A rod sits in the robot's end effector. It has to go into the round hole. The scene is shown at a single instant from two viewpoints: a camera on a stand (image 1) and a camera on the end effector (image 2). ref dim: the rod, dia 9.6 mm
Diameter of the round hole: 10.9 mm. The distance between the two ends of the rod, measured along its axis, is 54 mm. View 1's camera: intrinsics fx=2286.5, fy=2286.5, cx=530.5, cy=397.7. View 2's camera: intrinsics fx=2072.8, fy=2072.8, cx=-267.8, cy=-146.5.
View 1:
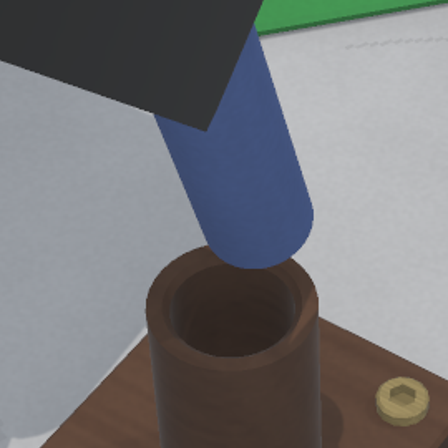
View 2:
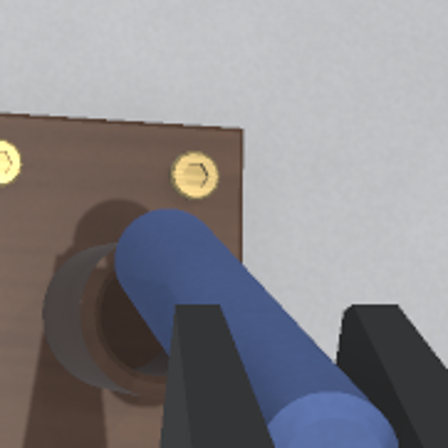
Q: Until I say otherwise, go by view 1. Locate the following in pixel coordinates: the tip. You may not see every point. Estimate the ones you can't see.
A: (260, 226)
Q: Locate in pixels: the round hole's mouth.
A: (232, 304)
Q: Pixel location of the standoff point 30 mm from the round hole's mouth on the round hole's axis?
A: (214, 46)
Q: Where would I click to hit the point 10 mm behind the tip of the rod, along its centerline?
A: (239, 168)
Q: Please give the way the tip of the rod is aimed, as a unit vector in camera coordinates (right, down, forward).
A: [0.07, 0.41, 0.91]
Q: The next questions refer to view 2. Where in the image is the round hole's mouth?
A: (159, 317)
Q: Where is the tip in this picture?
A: (164, 256)
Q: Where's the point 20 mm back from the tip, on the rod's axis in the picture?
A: (214, 319)
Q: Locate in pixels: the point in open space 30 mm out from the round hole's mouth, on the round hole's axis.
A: (233, 317)
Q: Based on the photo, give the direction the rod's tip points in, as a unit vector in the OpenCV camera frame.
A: [0.00, -0.07, 1.00]
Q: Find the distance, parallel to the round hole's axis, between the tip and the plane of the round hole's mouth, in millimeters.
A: 4.7 mm
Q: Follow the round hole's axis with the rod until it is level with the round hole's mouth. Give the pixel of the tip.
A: (154, 257)
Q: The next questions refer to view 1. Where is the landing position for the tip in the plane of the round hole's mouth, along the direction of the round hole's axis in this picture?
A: (262, 263)
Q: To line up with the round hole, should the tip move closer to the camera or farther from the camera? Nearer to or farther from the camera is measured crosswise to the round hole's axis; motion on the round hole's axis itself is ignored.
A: closer
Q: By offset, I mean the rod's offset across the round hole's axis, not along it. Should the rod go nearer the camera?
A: Yes
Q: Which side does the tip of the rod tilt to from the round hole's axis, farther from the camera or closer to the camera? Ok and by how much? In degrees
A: 14 degrees farther
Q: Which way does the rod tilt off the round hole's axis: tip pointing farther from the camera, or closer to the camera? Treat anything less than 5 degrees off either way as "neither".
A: farther
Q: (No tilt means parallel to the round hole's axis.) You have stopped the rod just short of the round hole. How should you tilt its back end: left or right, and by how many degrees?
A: Right, 9°
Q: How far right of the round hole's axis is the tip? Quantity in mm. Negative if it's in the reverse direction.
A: 2.8
